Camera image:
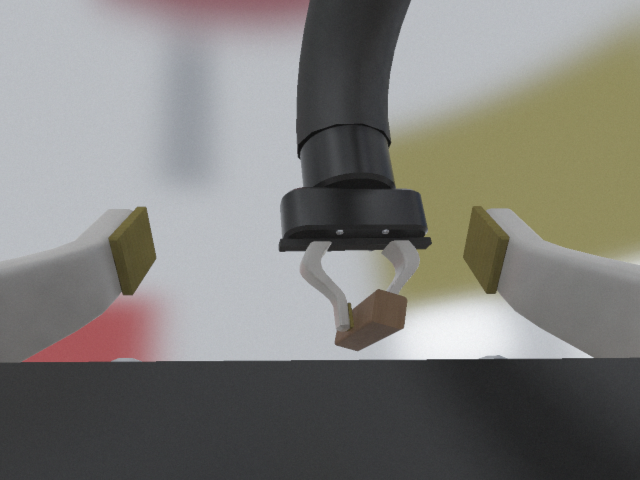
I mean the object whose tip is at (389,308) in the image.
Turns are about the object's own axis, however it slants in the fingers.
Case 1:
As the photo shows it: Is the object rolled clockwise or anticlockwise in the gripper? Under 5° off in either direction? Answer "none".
Clockwise
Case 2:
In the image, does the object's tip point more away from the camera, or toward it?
Toward
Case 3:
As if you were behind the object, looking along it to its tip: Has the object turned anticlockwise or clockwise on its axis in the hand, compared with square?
Anticlockwise
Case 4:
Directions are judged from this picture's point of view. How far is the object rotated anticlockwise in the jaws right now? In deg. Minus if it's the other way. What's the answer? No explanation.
-18
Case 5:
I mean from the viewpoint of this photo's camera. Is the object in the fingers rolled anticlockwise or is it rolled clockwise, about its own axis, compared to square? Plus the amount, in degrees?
Clockwise, 18°
